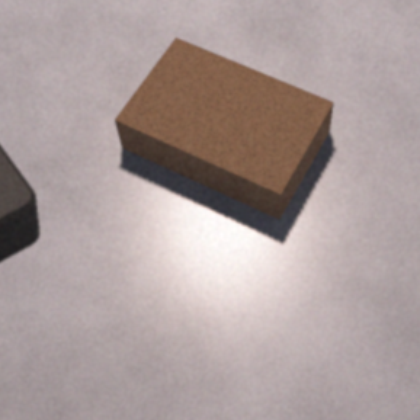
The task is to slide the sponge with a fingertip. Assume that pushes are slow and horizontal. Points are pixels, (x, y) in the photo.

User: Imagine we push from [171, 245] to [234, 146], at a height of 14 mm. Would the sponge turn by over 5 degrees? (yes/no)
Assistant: yes
